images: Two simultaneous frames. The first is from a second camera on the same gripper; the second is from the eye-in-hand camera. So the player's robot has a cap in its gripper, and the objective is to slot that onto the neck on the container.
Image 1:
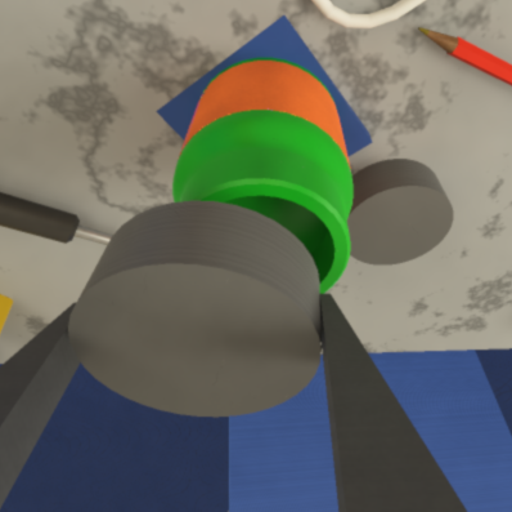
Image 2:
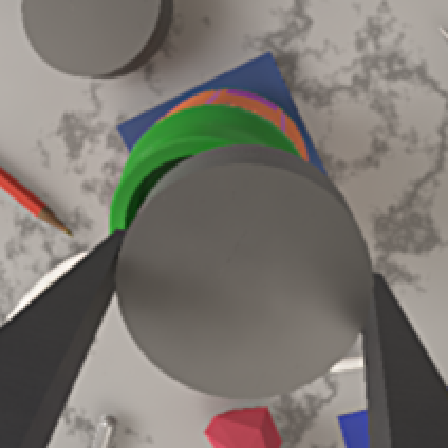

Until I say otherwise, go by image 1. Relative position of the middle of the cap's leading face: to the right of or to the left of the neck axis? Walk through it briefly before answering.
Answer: Leading end at (213, 285), neck at (261, 255)
Gap along the axis ≈ 10.7 mm
Pushed straight on, it lands at (217, 256)
Its miss has a component of 42.8 px to the left
Scale that way ≈ 3.64 px/mm
Offset = 42.8 / 3.64 = 11.8 mm
=> Left
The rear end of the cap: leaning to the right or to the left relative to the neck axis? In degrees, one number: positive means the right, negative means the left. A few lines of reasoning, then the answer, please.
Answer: Leading end at (213, 285)
10 mm back along its center line: (206, 316)
If it were straight, that would be at (208, 316)
The difference has a component of 2.1 px to the left
At about 4.25 px/mm, that's 2.1 / 4.25 = 0.5 mm
Its rear end leans asin(0.5 / 10) = 3° that way, so its leading end points to the right
=> -3
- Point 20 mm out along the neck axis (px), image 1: (258, 313)
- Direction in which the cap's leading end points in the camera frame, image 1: [0.00, -0.60, 0.80]
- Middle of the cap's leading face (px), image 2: (245, 256)
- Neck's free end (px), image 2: (202, 233)
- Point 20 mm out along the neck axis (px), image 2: (191, 262)
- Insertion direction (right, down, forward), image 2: [0.08, -0.21, 0.98]
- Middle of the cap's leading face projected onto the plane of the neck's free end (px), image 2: (248, 241)
